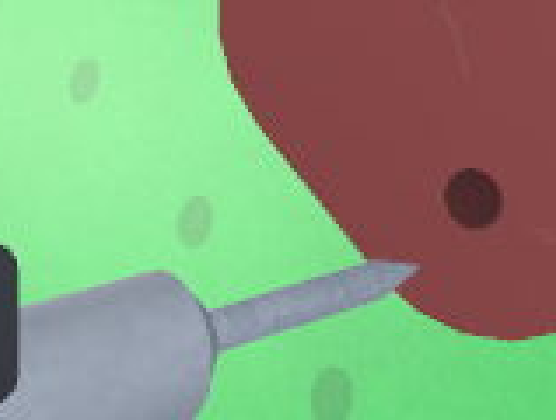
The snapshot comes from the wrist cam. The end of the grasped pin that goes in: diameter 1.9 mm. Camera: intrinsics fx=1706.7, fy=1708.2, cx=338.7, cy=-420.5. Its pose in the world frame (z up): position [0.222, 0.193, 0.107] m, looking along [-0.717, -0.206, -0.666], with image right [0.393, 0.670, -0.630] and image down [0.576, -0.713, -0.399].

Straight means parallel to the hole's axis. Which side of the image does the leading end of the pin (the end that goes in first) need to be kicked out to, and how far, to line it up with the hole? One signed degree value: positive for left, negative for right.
27°
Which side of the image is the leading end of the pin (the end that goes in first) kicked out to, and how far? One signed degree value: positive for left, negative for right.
-27°
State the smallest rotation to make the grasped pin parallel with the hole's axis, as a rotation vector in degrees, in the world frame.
[-17, 19, 9]
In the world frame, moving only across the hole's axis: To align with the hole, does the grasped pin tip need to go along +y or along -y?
+y
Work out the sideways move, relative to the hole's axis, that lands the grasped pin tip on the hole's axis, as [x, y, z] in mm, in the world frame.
[-0.5, 2.4, 0.3]
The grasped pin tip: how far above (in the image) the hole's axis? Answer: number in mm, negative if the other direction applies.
-2.0
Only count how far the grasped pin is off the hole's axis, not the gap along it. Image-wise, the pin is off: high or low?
Low
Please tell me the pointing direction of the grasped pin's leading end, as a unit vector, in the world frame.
[-0.16, 0.32, -0.93]
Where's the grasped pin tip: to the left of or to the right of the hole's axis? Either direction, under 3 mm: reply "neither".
neither
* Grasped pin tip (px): (416, 266)
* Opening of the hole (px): (473, 198)
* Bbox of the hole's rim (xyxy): [444, 168, 501, 229]
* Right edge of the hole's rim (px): (501, 202)
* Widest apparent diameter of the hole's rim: 63 px
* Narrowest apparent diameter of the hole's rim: 55 px
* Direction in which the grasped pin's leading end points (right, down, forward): [0.74, 0.05, 0.67]
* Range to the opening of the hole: 10.3 cm
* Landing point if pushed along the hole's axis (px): (450, 233)
